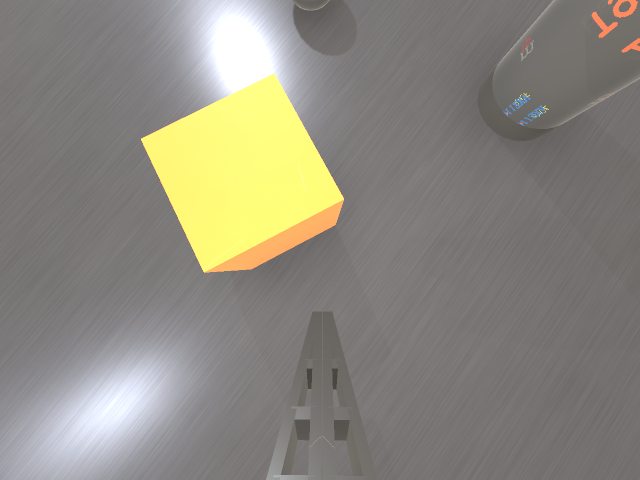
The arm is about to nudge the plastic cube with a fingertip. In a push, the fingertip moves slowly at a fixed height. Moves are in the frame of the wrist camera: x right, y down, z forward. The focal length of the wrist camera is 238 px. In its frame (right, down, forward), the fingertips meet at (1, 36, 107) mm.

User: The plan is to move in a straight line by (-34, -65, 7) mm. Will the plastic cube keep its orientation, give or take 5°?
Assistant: Yes

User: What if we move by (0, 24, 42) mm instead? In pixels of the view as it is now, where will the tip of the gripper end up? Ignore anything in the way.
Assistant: (321, 335)
